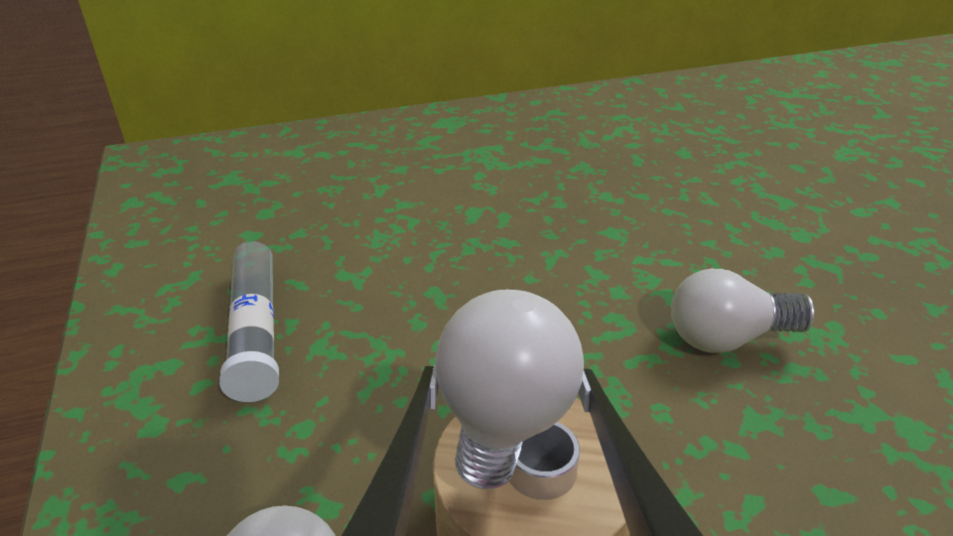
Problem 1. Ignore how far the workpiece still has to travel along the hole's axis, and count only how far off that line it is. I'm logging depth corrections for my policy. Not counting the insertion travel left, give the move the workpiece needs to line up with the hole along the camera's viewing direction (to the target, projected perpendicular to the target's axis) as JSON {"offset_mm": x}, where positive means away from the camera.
{"offset_mm": 10.8}

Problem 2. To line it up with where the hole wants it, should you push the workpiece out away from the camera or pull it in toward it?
Push out

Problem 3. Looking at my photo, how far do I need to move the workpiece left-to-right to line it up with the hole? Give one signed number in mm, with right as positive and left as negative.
+16.4 mm

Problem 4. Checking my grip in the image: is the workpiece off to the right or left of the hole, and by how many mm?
Left, 16.4 mm

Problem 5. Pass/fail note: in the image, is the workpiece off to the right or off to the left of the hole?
Off to the left

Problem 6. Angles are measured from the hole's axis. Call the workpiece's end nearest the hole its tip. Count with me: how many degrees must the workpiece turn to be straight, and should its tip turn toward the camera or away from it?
3 degrees, away from the camera.

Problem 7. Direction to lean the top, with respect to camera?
Toward the camera.

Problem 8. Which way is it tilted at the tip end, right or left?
left

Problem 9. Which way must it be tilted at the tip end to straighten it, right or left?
right

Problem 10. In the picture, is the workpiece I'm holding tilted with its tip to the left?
Yes
